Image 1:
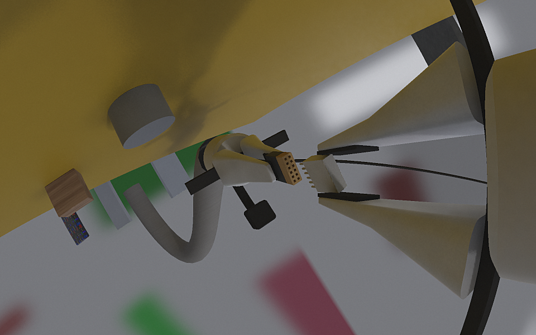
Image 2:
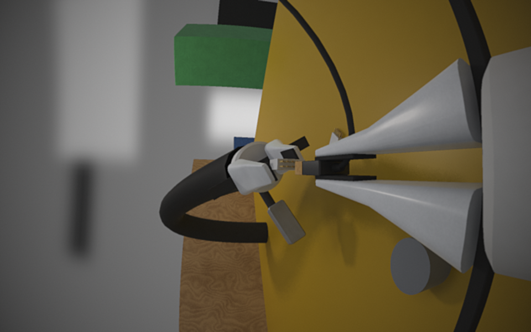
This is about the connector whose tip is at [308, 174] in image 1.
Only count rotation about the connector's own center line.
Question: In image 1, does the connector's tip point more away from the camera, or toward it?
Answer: Away
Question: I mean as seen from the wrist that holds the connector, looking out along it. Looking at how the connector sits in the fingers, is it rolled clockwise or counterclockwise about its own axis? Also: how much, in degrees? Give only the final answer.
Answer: Counterclockwise, 30°
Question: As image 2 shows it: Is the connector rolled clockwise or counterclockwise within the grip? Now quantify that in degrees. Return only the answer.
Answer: Clockwise, 30°
